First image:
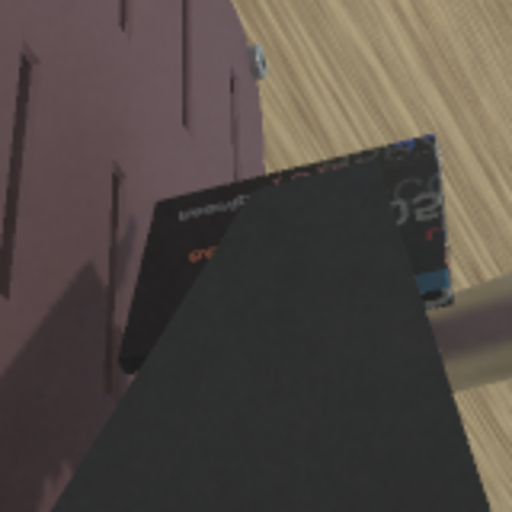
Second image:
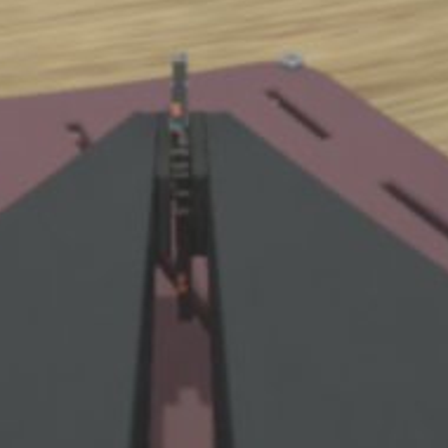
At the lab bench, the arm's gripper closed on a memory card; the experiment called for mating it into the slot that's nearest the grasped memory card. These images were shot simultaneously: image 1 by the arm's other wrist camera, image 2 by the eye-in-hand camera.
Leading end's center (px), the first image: (140, 281)
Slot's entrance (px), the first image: (116, 275)
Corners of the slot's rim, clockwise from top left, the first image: (115, 166), (124, 179), (117, 396), (106, 386)
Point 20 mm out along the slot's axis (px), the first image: (302, 241)
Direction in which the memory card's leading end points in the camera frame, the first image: [-0.95, 0.26, 0.20]
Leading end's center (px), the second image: (185, 272)
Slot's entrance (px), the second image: (182, 281)
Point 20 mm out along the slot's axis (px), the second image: (185, 173)
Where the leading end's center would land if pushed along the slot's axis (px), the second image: (185, 286)
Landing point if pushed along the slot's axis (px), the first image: (115, 286)
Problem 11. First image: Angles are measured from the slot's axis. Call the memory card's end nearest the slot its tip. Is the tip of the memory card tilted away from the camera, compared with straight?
Yes
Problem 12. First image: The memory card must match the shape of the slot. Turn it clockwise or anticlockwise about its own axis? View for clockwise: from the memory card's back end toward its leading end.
Anticlockwise
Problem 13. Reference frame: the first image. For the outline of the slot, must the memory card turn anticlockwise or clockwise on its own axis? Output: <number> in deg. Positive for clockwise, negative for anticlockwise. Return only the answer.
-23
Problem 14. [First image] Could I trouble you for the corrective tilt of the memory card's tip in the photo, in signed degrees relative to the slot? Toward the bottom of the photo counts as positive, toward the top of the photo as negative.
-3°
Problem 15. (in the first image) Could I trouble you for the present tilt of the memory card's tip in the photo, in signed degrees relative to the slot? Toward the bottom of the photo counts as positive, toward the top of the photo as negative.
+3°
